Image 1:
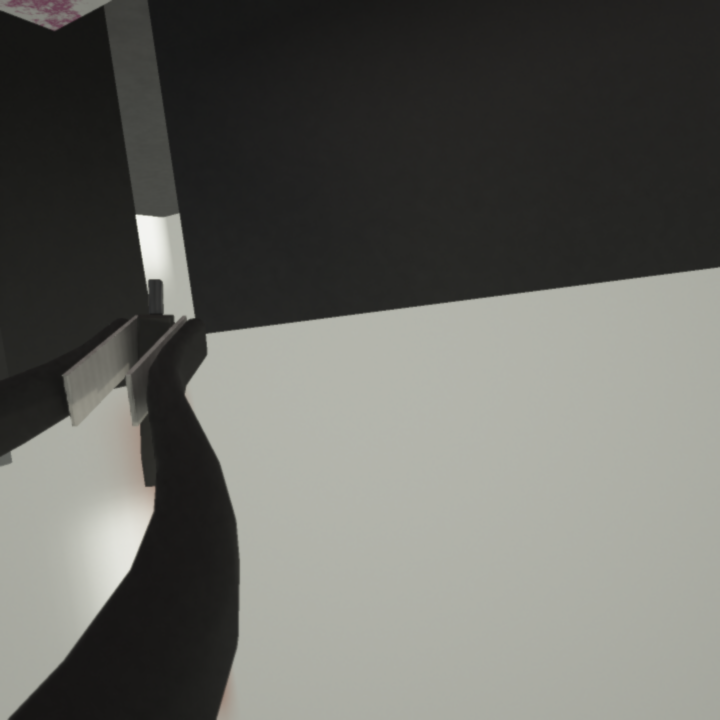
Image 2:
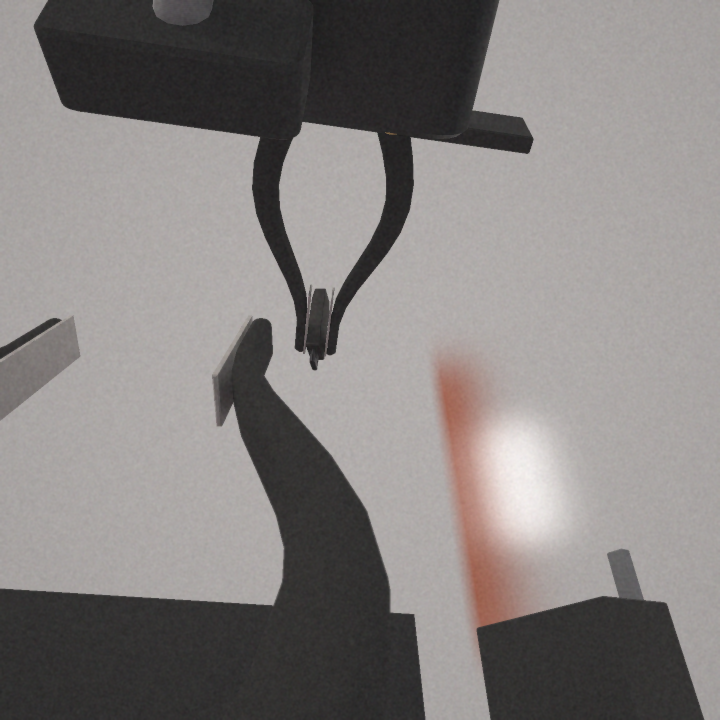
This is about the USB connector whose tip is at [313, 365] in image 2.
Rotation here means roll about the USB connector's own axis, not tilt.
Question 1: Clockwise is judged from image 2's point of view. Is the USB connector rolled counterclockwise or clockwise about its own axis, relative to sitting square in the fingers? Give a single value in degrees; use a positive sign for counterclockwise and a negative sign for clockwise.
15
